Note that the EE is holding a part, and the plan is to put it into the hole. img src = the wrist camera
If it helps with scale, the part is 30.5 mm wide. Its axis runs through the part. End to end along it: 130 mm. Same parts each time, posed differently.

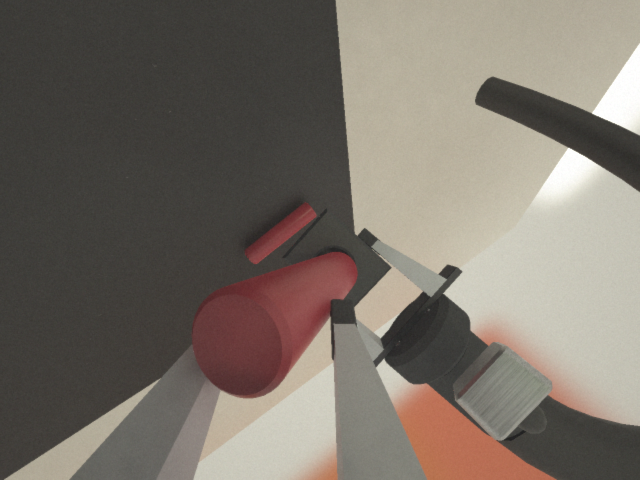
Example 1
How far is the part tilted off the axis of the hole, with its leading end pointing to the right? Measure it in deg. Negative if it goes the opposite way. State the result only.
+15

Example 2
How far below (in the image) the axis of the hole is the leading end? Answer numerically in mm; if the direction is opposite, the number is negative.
+0.9

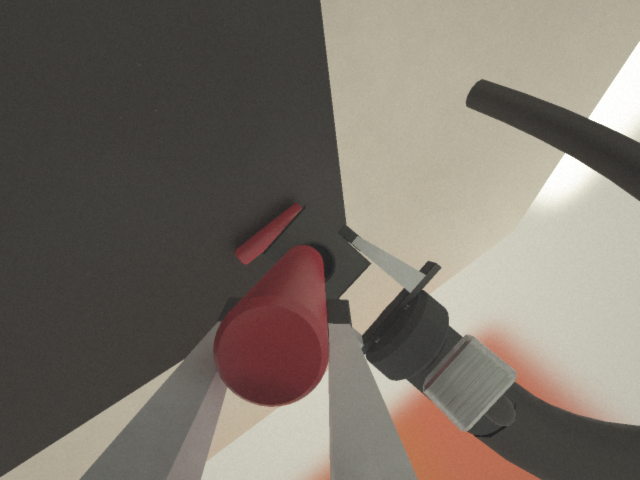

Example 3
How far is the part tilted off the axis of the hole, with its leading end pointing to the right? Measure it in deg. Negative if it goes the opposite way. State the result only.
0

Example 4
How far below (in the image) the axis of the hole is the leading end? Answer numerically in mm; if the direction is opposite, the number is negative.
-0.7

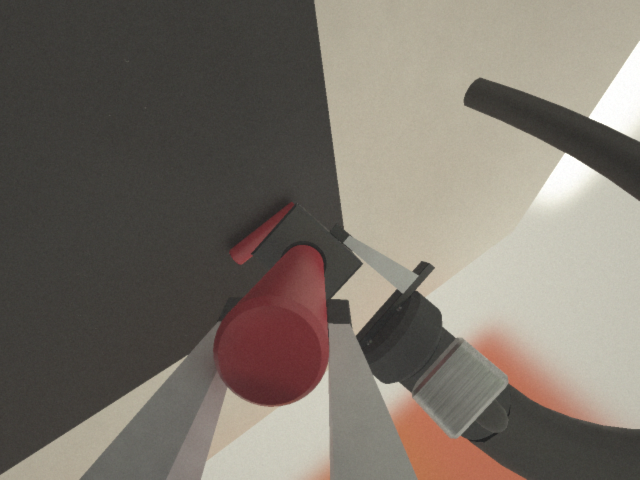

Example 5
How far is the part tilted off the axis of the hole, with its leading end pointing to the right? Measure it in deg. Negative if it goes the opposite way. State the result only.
0

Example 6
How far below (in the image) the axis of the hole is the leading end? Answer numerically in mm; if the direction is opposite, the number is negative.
0.0

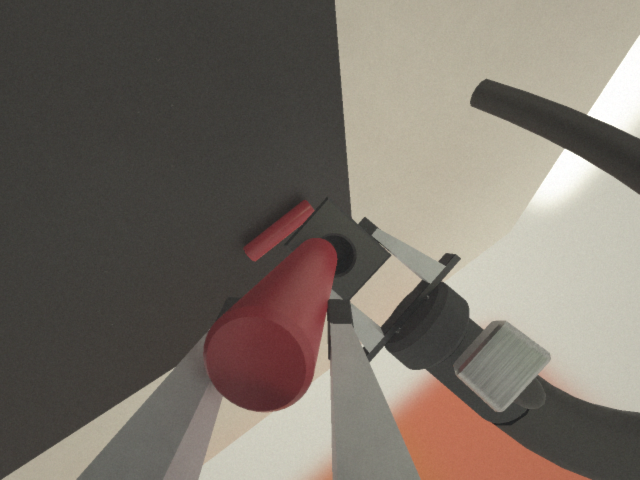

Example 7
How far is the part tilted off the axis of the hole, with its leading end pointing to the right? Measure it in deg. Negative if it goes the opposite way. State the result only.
+7

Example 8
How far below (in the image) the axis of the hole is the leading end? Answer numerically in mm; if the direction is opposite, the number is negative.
0.0

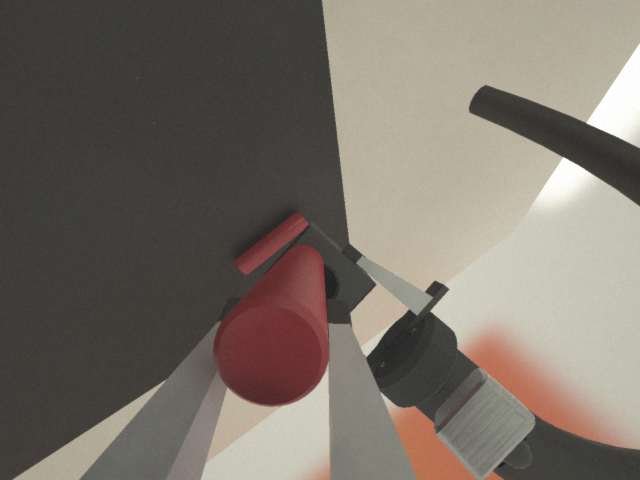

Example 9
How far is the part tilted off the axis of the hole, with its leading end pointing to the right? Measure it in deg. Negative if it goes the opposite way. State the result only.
0

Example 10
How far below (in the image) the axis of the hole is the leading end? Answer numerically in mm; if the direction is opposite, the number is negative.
-15.5

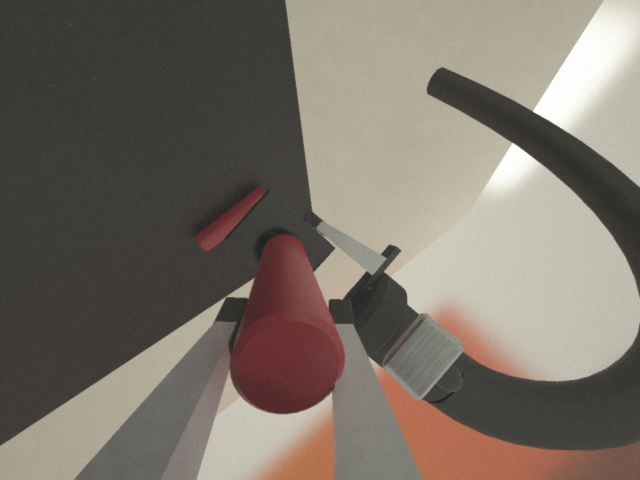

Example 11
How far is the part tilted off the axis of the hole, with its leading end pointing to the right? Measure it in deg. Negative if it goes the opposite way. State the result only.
-1

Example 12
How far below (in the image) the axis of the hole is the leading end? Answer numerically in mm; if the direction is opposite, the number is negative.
+2.1

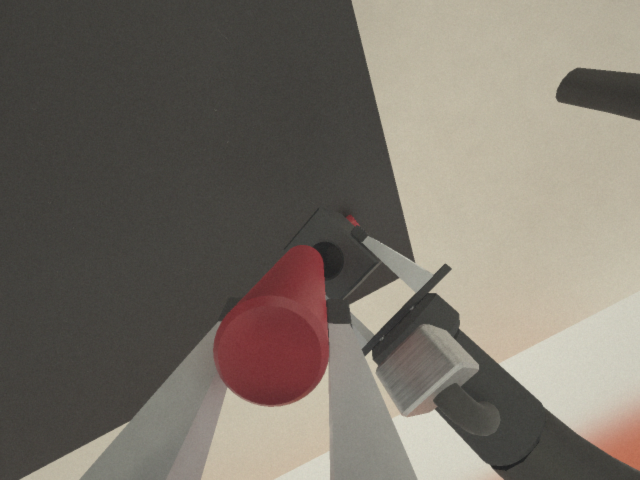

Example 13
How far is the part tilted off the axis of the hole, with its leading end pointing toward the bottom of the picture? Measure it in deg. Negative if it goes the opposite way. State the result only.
-9

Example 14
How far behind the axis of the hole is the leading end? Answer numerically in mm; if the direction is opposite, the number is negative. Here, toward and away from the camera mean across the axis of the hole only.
+5.5

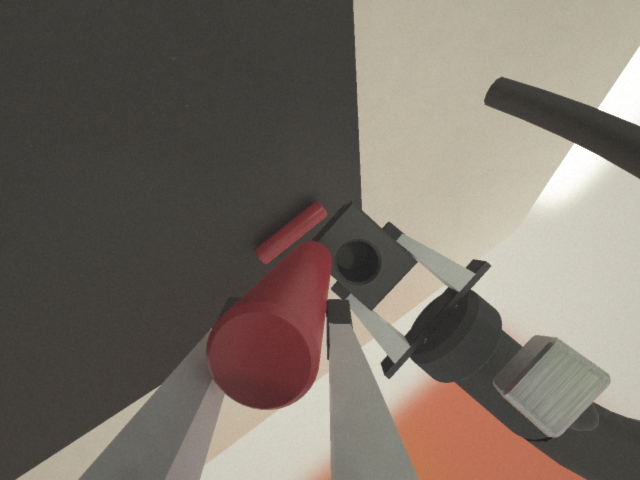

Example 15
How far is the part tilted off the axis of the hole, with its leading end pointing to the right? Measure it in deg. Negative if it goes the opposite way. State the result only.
+4

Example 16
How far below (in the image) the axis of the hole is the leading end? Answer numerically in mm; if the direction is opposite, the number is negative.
-1.4
